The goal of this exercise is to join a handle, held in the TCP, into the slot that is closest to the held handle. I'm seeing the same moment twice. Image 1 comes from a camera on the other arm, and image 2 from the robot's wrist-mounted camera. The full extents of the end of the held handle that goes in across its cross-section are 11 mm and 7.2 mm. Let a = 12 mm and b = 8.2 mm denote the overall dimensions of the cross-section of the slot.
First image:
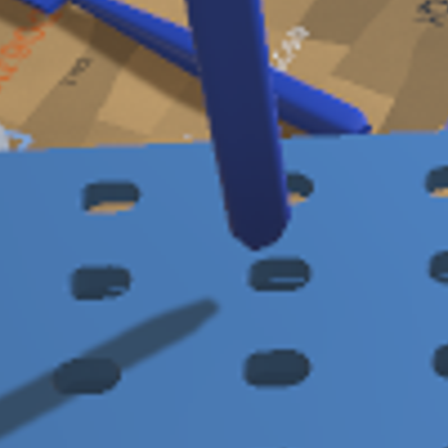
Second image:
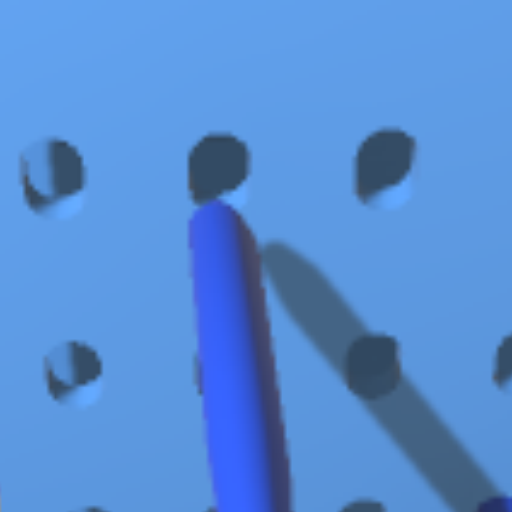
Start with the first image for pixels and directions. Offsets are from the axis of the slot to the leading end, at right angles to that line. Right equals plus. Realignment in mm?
1.8 mm
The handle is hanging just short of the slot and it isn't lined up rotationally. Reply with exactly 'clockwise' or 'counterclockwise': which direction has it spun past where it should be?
counterclockwise
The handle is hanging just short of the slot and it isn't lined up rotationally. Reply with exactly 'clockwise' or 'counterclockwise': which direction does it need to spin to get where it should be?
clockwise
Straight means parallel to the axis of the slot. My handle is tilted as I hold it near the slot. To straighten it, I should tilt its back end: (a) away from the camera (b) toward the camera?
a
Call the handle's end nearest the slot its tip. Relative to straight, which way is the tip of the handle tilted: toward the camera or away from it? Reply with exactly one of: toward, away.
away
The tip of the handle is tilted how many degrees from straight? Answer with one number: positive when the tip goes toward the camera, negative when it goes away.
-2°
